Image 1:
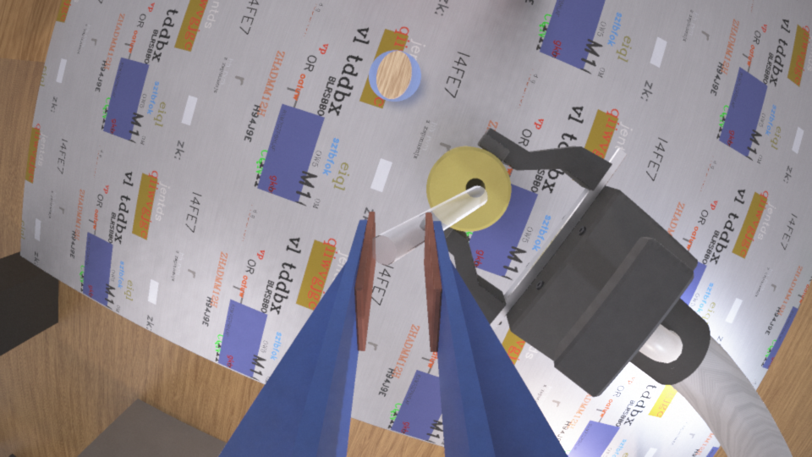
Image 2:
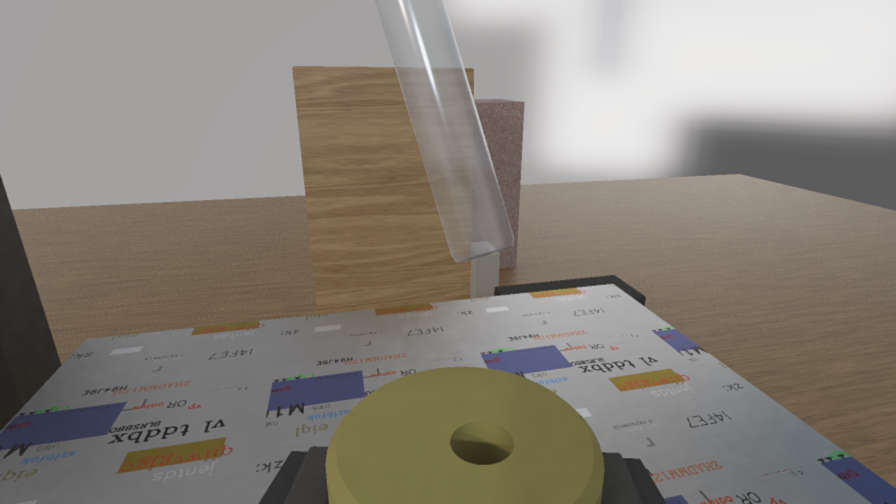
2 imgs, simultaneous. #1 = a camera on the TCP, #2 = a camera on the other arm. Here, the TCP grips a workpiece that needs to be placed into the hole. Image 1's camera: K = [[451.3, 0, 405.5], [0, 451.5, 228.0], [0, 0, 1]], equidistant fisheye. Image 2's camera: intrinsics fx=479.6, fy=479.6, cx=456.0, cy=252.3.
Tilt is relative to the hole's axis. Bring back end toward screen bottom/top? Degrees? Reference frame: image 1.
Toward screen top, 5°
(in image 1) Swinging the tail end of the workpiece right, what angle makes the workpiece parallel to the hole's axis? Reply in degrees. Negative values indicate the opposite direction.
+23
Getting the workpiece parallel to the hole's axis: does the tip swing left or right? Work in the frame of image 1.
left
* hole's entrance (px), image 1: [475, 187]
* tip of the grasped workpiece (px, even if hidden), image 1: [478, 195]
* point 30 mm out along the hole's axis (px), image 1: [479, 195]
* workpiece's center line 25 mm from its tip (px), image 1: [455, 208]
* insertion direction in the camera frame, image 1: [0.10, -0.19, 0.98]
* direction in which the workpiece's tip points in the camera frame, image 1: [0.48, -0.26, 0.84]
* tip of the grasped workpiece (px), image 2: [485, 254]
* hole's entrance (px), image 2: [481, 441]
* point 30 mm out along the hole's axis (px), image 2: [486, 245]
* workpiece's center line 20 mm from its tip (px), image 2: [439, 102]
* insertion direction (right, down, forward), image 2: [0.00, 0.95, 0.31]
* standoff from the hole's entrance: 28.9 mm
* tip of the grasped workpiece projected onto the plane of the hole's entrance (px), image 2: [480, 442]
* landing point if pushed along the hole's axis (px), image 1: [475, 188]
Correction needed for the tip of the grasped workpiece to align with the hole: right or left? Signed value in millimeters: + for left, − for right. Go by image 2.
-0.2
